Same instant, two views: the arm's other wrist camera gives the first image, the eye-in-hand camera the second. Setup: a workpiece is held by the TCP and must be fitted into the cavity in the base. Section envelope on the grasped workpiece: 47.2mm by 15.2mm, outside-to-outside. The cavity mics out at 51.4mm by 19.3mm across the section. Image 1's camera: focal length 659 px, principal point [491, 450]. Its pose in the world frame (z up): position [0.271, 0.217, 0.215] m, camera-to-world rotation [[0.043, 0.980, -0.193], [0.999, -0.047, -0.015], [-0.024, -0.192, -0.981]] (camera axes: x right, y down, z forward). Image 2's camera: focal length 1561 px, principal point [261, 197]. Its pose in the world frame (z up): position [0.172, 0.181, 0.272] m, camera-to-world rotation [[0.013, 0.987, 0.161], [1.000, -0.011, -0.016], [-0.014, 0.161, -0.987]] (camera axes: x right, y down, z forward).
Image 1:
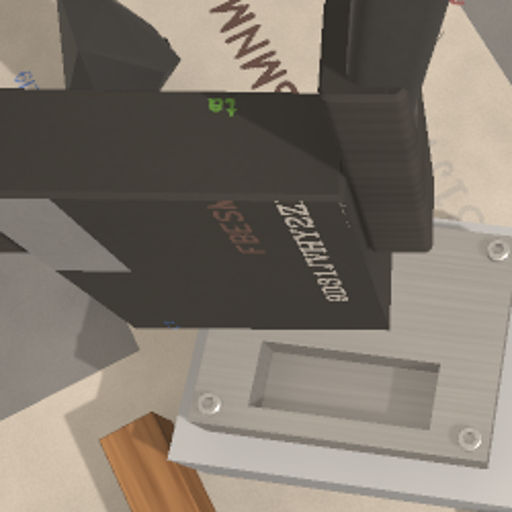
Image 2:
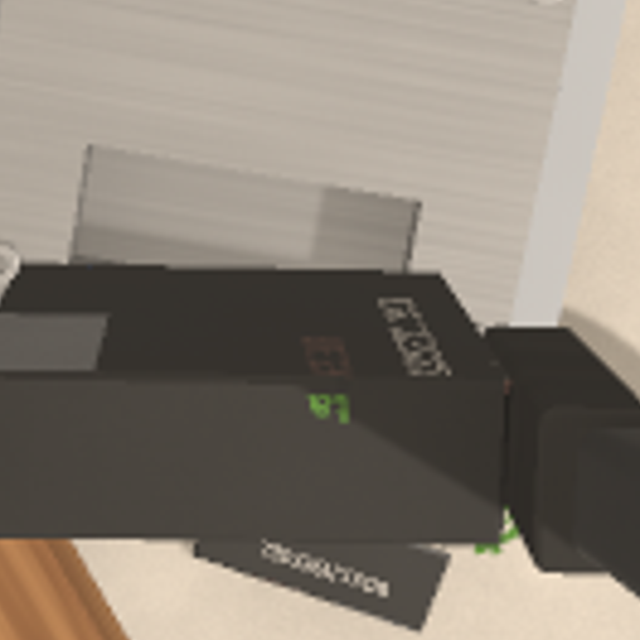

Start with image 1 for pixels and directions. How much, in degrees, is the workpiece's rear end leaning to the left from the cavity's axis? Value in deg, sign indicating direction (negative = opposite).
-3

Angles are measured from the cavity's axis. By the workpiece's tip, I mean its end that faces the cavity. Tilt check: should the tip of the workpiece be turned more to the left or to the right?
right
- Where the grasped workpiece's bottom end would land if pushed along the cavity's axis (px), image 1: [344, 384]

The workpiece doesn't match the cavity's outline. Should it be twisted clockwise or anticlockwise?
clockwise
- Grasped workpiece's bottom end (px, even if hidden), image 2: [229, 330]
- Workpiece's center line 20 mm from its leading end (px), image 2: [231, 380]
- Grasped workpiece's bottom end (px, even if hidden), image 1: [266, 292]
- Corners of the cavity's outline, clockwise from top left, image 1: [262, 340], [440, 363], [429, 430], [247, 406]
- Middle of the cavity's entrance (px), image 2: [244, 234]
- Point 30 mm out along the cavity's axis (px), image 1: [313, 347]
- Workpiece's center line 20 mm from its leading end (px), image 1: [227, 239]
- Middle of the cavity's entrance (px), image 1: [344, 384]
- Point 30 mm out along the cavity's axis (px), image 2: [238, 275]
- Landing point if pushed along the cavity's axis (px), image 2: [243, 233]
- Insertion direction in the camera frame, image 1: [0.02, 0.19, 0.98]
